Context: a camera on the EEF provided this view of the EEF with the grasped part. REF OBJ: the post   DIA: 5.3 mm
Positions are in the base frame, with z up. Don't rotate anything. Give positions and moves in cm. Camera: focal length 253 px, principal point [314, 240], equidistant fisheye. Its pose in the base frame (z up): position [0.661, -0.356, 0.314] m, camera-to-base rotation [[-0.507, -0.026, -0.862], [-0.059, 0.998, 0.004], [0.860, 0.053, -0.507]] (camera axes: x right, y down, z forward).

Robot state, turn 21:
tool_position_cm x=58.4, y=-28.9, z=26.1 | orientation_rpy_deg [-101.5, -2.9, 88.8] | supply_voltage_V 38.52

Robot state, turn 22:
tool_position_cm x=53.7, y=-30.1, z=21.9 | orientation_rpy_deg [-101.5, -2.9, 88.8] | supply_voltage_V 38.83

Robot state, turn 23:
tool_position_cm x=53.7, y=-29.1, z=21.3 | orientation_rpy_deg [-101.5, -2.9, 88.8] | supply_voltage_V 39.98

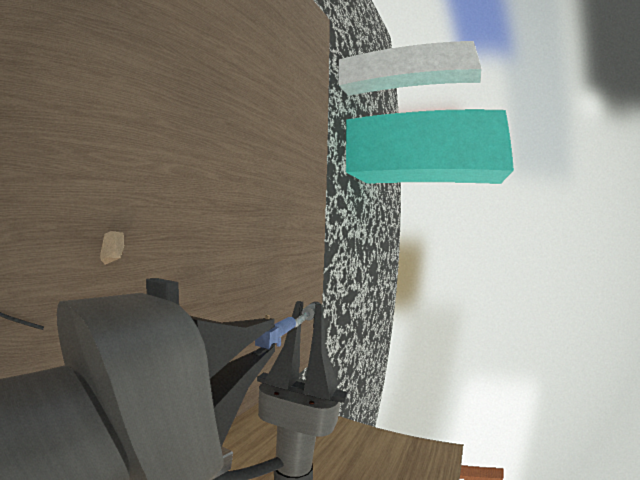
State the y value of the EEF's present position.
-29.1
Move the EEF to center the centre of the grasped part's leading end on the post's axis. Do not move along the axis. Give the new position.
x=53.6, y=-29.0, z=21.6
